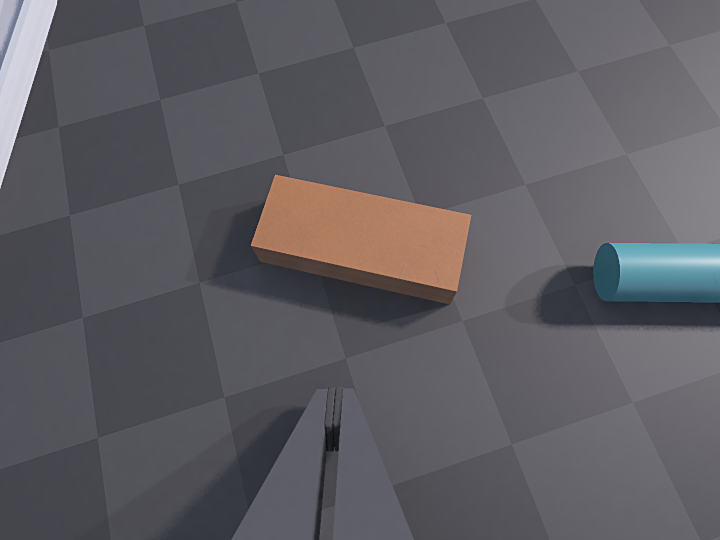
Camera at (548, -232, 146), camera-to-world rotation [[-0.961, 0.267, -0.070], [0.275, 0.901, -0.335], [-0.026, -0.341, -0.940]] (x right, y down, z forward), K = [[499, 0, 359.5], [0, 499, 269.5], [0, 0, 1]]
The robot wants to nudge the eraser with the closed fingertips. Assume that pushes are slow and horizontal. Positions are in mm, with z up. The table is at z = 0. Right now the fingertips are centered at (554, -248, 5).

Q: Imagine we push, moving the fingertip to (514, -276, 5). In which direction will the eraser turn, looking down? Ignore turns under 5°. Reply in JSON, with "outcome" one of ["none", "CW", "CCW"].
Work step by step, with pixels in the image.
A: The push goes from (336, 399) to (441, 268).
In the image, it goes mostly up.
The center of mass is at (362, 239).
The push's line passes right of the center of mass.
Pushing up, right of the center of mass, turns it counterclockwise.
Answer: {"outcome": "CCW"}

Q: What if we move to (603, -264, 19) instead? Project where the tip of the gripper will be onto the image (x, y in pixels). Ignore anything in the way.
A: (130, 383)

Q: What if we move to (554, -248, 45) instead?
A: (322, 380)
